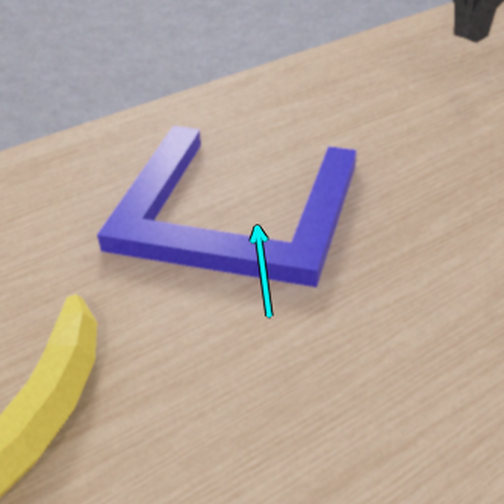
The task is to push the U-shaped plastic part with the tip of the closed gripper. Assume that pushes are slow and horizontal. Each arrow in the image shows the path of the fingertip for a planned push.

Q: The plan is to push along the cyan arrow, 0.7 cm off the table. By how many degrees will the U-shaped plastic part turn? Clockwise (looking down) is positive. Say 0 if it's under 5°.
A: -10
